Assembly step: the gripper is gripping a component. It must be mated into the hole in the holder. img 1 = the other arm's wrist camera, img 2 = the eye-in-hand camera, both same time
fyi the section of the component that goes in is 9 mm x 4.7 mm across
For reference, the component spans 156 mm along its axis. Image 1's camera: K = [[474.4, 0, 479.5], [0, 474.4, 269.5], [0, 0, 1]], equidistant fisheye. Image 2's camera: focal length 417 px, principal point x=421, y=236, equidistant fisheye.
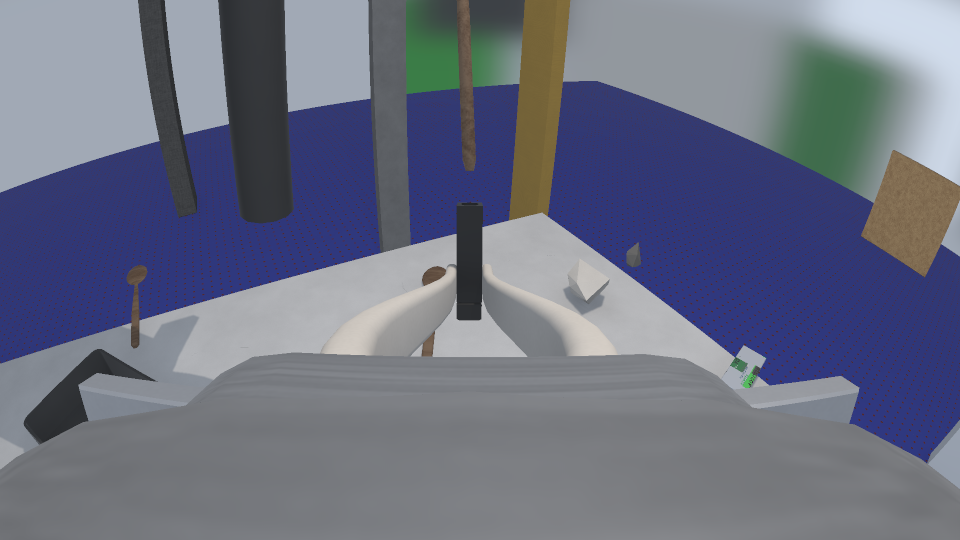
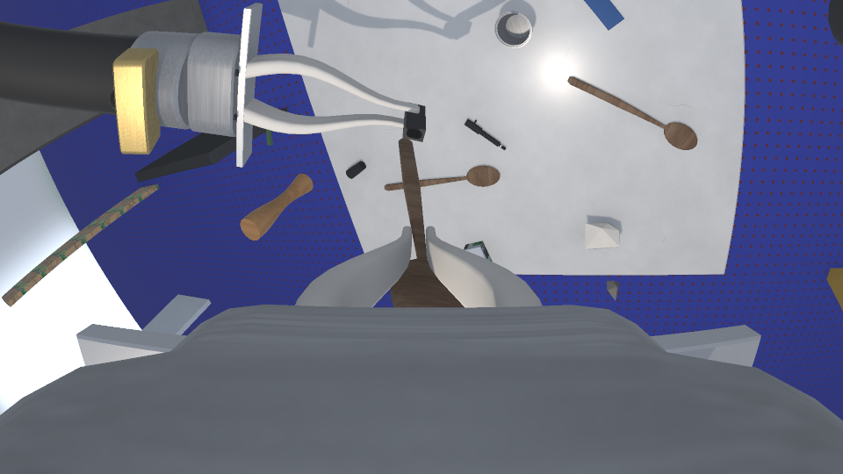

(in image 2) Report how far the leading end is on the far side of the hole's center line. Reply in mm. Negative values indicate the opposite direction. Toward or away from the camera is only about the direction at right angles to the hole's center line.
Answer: -1

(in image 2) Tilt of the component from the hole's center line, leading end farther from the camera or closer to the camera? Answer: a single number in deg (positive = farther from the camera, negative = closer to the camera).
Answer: 2

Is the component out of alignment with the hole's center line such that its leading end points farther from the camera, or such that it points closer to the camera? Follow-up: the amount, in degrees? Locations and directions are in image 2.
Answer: Farther, 2 deg

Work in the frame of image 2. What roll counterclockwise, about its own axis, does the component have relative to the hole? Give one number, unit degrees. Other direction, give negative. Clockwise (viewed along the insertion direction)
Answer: -1

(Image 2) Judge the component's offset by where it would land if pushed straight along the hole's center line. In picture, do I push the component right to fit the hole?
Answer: Yes

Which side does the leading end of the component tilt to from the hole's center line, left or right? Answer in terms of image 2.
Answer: Left

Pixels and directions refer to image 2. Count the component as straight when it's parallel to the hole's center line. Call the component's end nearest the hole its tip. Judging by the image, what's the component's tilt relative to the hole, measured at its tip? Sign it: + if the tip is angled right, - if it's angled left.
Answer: -5°

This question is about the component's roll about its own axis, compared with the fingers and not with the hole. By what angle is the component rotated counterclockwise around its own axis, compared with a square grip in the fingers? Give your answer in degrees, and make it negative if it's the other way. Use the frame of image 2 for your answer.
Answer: -15
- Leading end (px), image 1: x=469, y=170
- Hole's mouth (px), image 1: x=469, y=204
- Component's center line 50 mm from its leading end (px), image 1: x=464, y=37
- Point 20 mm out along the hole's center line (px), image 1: x=470, y=150
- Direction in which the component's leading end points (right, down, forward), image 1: [0.04, 0.99, 0.16]
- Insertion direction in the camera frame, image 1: [-0.01, 0.97, 0.23]
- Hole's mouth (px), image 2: x=414, y=133
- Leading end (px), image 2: x=405, y=140
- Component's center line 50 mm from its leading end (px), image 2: x=410, y=179
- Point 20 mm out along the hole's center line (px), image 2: x=413, y=147
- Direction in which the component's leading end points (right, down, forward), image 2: [-0.09, -0.61, 0.78]
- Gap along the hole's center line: 13 mm
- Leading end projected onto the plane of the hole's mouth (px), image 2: x=405, y=131
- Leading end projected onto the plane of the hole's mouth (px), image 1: x=469, y=205
